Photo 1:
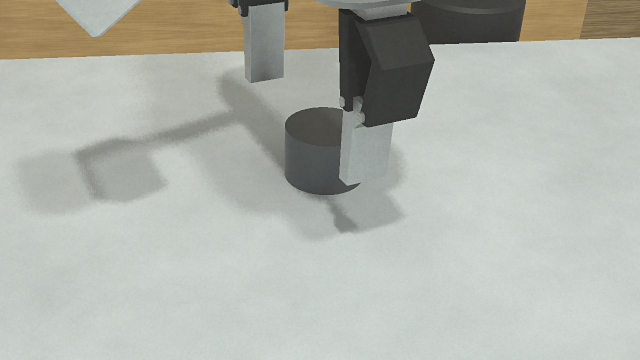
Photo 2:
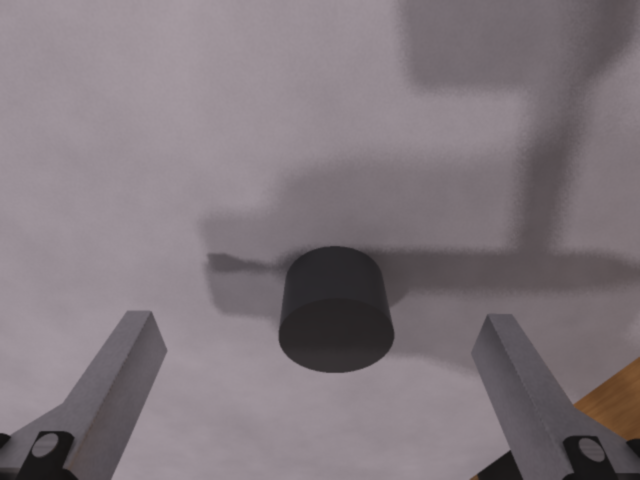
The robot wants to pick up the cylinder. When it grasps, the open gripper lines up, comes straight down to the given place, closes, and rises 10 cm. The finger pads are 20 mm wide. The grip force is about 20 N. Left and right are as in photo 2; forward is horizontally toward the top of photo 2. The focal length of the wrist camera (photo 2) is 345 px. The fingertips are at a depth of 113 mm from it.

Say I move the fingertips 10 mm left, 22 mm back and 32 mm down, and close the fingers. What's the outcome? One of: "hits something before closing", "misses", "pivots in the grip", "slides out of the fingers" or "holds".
holds
